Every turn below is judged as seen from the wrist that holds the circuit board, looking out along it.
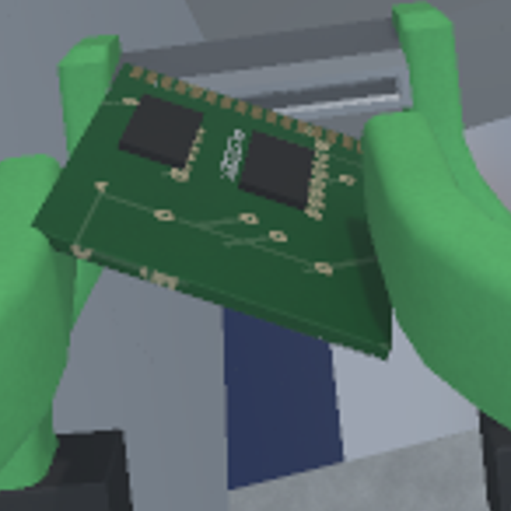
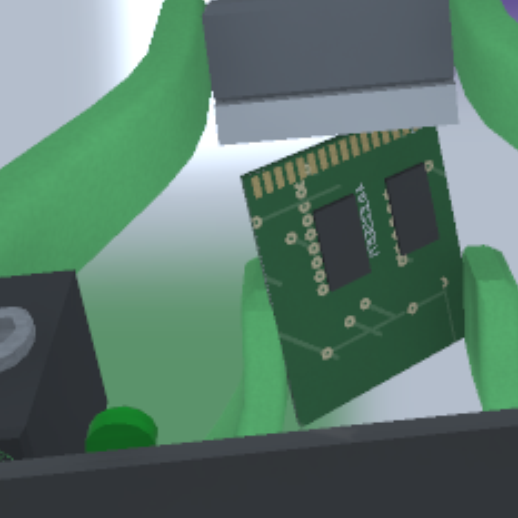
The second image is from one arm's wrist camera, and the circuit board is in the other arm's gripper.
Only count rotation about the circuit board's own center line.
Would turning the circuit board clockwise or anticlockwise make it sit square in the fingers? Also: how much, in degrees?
23 degrees anticlockwise
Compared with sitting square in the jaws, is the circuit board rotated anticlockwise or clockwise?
Clockwise
